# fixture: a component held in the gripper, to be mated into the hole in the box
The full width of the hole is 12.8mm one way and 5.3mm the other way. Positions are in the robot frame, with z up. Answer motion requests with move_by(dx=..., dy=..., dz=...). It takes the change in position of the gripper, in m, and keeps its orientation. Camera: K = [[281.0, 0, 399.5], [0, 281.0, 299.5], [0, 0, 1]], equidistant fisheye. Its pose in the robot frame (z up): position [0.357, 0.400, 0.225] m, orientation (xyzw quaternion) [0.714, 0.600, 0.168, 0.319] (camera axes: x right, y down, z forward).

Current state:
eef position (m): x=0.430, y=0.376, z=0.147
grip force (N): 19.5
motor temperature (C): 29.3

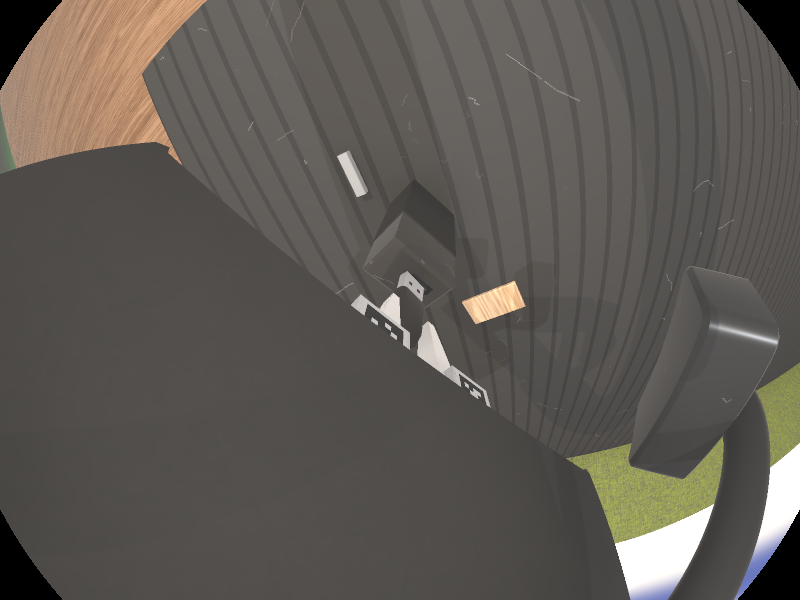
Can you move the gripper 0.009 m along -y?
move_by(dx=0.000, dy=-0.009, dz=0.000)
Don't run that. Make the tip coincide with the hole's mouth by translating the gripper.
move_by(dx=0.003, dy=0.003, dz=-0.001)
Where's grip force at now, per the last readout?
19.5 N
